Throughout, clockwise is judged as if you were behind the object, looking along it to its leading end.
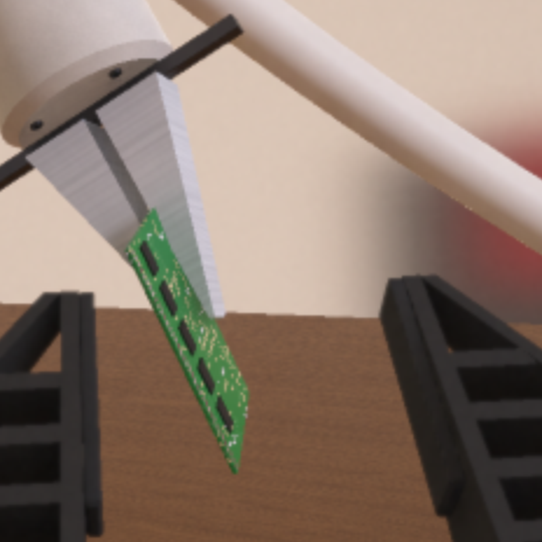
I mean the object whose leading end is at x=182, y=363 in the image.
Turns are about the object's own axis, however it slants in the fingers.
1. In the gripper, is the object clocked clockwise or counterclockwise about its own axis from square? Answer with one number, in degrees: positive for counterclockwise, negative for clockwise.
8
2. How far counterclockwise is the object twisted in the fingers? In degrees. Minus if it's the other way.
8
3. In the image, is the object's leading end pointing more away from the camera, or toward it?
toward
